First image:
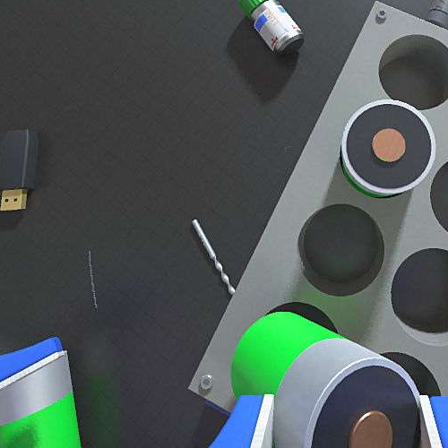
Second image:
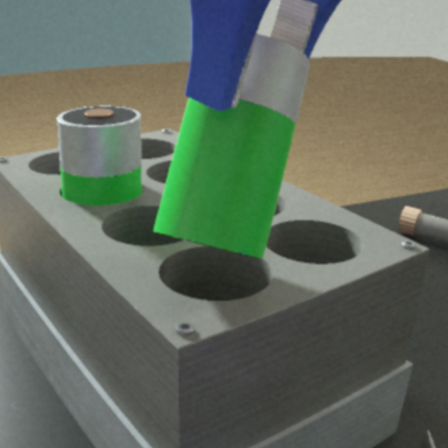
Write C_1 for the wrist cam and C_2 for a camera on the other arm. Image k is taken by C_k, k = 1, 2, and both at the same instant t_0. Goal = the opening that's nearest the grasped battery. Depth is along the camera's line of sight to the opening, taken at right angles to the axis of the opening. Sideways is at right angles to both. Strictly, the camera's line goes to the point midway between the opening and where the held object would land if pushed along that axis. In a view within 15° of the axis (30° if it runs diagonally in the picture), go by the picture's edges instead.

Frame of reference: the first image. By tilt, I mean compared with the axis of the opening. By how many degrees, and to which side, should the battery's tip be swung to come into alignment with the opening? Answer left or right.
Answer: 26 degrees, right
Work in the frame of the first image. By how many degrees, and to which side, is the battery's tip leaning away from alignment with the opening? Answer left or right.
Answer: 26 degrees, left
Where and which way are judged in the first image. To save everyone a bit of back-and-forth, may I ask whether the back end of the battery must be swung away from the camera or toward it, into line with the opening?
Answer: Away
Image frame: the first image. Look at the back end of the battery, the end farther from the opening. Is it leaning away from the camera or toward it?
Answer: Toward it
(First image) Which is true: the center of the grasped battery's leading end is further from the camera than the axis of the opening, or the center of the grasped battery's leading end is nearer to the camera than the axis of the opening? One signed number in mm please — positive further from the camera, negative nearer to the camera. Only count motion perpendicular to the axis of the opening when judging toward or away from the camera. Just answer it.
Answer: 2
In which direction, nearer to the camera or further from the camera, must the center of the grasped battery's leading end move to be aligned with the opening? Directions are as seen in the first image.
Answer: nearer
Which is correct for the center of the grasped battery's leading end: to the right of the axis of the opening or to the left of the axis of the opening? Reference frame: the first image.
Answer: left
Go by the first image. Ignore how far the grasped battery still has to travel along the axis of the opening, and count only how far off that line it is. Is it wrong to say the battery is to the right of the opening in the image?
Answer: Yes
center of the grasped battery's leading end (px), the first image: (277, 363)
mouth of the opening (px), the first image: (295, 352)
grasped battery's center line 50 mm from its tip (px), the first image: (346, 419)
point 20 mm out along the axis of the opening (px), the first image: (288, 372)
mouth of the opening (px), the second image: (215, 271)
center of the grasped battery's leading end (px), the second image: (208, 246)
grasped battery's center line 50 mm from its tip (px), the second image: (249, 85)
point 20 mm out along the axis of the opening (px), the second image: (217, 211)
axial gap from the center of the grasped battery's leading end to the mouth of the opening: 11 mm
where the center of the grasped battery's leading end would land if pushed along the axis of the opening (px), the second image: (207, 278)
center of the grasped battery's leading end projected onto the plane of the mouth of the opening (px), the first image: (281, 352)
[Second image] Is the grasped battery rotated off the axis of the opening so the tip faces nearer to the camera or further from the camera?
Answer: nearer
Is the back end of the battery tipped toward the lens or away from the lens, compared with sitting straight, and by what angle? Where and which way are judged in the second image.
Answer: Away from the lens, 27°
